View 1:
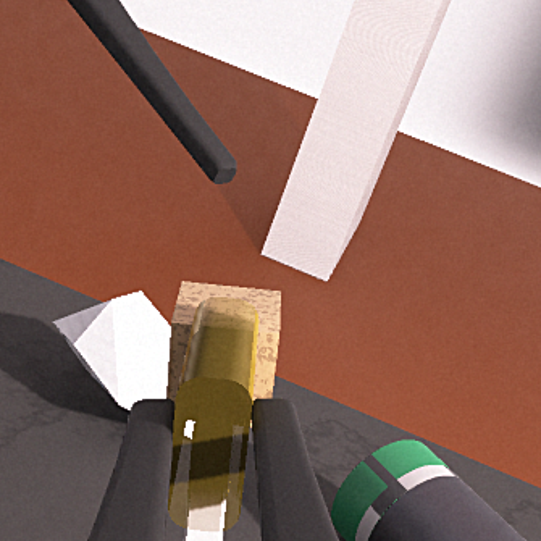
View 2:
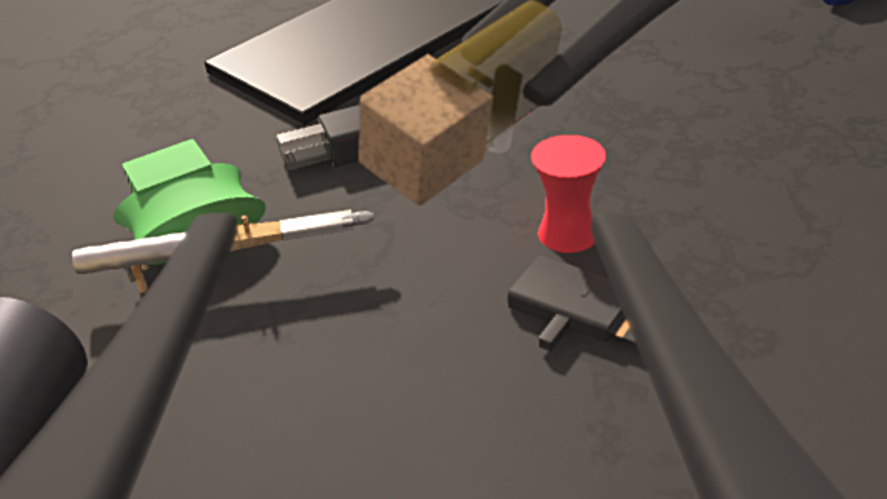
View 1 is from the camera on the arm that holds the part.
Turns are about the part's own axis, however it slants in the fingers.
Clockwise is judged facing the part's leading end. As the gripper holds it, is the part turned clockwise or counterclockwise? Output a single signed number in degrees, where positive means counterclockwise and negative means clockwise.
5
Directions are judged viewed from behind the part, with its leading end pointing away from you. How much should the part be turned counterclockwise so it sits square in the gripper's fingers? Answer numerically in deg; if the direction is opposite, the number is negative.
5
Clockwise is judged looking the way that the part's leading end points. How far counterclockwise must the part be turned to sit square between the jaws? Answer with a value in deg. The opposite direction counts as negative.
5
